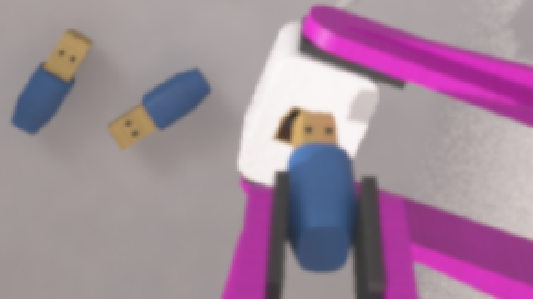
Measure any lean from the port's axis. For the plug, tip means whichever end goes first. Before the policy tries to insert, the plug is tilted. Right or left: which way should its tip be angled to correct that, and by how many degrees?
Right, 2 degrees
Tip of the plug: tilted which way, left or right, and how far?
2° to the left
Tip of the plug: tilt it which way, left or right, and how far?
2° to the right
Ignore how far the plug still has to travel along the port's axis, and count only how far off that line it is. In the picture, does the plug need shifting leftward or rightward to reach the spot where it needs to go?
It needs shifting leftward.
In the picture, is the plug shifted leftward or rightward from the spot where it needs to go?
It's shifted rightward.
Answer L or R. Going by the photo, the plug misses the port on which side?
R
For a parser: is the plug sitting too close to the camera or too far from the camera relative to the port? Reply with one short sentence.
It is too close to the camera.
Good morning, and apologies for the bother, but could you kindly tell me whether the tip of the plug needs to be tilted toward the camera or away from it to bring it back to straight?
Away
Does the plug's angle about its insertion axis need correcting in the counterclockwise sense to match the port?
No.
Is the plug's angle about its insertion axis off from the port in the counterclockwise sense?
Yes.
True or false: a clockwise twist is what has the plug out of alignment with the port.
False
